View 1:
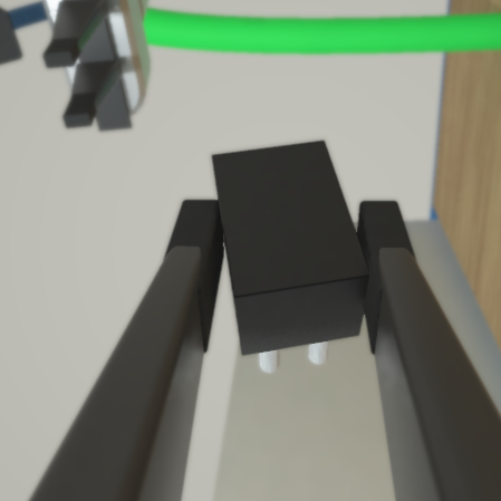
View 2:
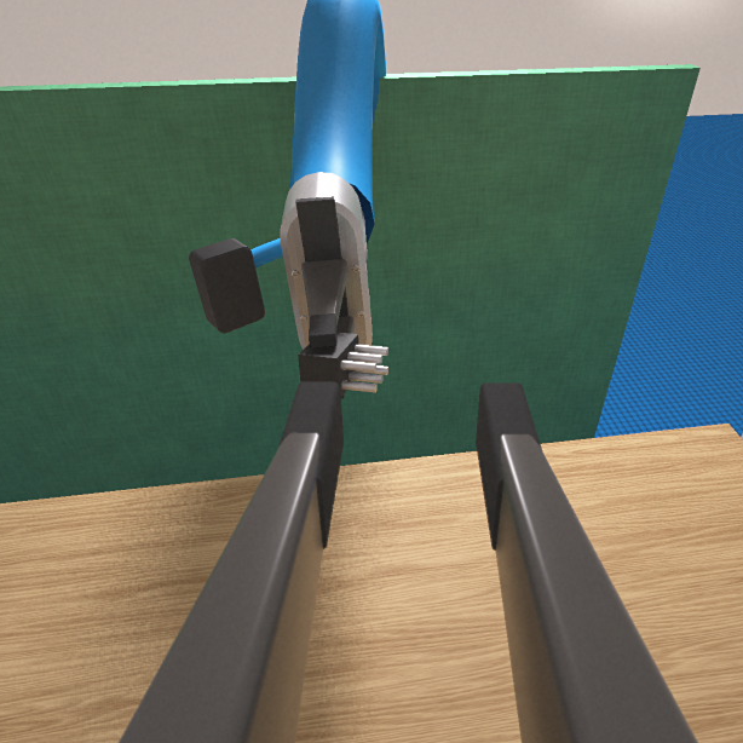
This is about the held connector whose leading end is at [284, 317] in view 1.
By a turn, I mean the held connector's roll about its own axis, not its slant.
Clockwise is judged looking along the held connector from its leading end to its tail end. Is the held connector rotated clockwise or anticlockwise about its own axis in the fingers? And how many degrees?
Clockwise, 11°

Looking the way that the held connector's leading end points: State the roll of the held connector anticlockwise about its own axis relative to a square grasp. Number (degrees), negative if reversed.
+11
